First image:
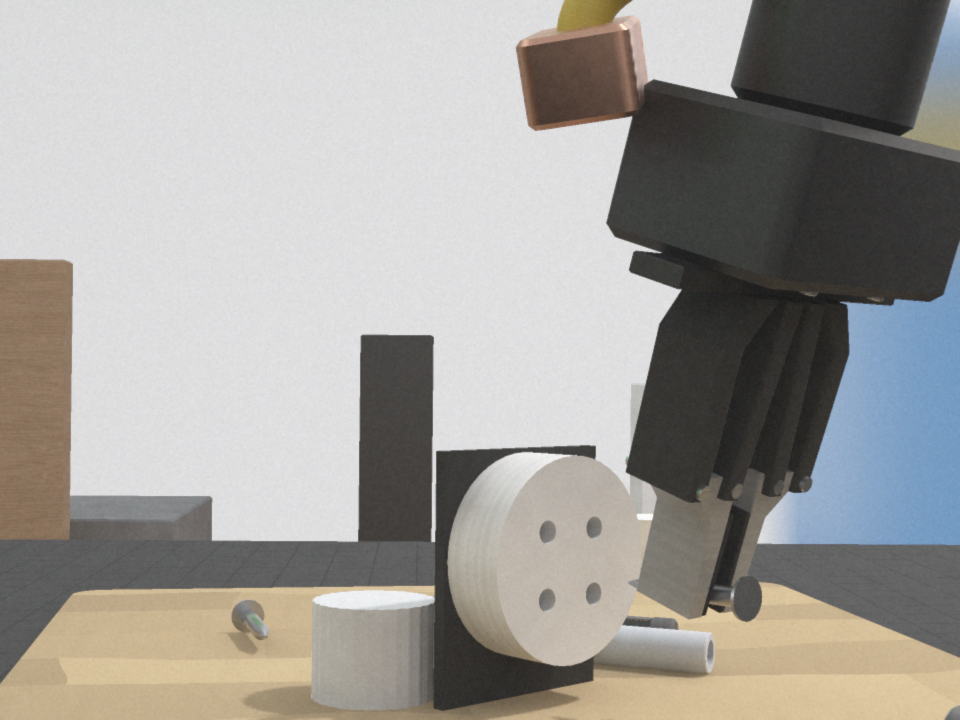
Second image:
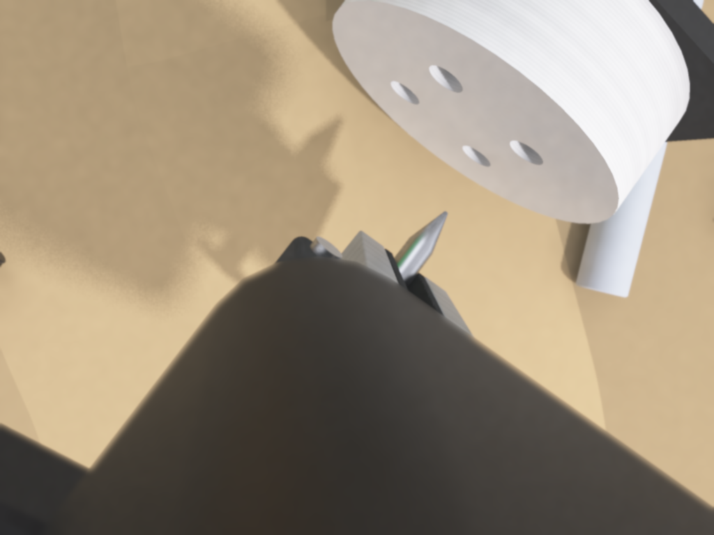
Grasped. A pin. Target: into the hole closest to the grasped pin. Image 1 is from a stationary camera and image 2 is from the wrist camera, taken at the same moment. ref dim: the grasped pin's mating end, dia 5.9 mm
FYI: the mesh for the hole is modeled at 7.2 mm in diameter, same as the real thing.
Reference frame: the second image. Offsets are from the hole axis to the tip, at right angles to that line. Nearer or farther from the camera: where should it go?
farther
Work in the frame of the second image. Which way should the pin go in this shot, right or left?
It should go left.
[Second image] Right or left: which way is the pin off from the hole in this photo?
It's off to the right.
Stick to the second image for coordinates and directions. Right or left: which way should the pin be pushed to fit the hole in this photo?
It should be pushed to the left.
